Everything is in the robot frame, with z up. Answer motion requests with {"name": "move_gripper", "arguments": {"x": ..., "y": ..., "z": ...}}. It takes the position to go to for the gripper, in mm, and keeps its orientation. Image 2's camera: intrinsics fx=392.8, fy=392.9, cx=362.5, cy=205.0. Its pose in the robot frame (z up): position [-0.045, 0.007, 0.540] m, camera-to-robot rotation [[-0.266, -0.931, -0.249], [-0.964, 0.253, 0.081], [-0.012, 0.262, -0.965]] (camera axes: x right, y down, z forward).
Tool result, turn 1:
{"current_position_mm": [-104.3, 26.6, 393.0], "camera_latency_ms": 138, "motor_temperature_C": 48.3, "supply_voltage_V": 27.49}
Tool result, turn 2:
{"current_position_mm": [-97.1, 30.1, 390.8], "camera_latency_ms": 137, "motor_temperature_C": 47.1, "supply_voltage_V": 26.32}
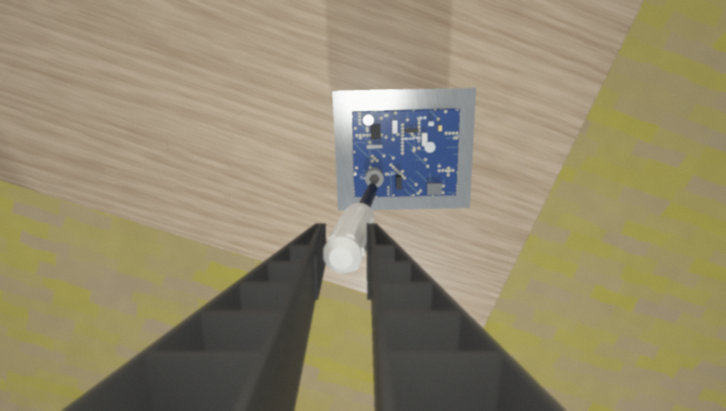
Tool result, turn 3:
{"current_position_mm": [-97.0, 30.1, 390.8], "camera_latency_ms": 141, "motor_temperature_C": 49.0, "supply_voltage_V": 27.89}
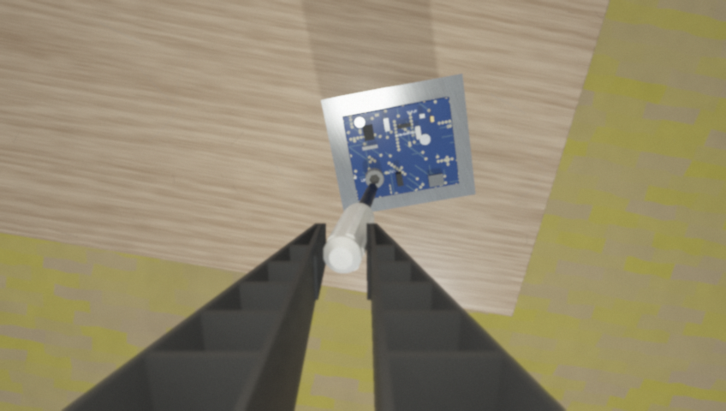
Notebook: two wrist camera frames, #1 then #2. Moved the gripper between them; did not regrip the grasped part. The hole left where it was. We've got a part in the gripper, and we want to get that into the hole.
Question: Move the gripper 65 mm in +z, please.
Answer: {"name": "move_gripper", "arguments": {"x": -97.0, "y": 30.1, "z": 455.8}}
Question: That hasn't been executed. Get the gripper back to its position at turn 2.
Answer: {"name": "move_gripper", "arguments": {"x": -97.1, "y": 30.1, "z": 390.8}}
